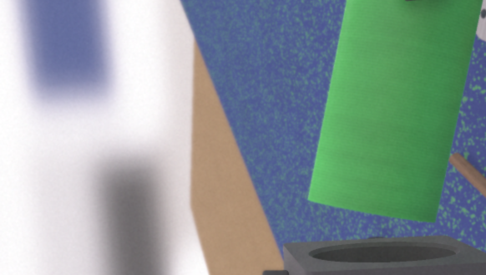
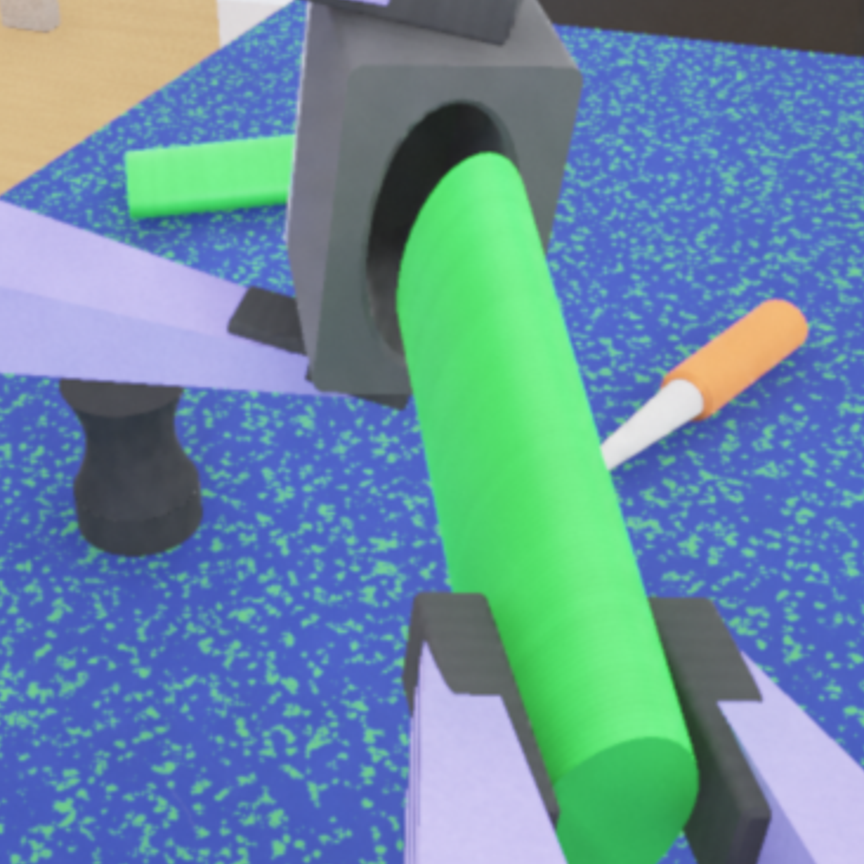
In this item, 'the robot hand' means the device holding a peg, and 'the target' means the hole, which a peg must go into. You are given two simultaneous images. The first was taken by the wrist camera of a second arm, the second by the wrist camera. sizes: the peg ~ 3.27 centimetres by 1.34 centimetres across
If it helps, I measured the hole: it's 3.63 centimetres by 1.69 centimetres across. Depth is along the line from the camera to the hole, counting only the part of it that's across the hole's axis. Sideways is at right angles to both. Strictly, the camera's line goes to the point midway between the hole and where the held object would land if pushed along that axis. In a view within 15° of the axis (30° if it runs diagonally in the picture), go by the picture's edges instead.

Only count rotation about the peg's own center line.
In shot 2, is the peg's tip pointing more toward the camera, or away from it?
away
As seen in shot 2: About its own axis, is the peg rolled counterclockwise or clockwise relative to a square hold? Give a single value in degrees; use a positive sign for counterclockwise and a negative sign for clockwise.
-0.1
